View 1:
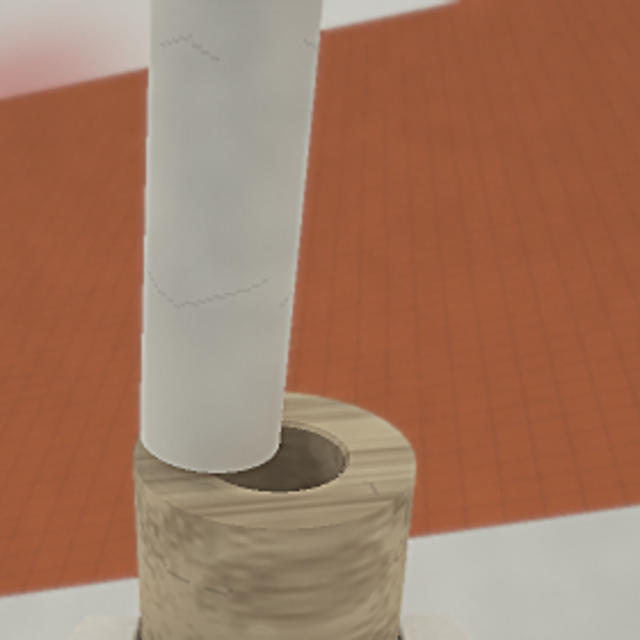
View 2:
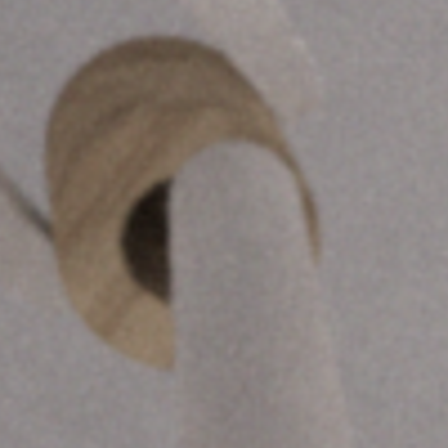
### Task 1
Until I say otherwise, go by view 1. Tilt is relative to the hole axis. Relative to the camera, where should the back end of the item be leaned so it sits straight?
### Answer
Away from the camera

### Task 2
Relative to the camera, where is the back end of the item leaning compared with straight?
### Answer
Toward the camera

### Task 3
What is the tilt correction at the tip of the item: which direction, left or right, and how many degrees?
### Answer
Right, 3°

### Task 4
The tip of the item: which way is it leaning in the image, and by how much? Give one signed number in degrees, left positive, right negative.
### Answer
3°

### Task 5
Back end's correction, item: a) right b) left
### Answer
b

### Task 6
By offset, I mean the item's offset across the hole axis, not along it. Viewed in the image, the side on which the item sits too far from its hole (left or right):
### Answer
Left

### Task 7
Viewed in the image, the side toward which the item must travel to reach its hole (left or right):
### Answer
Right
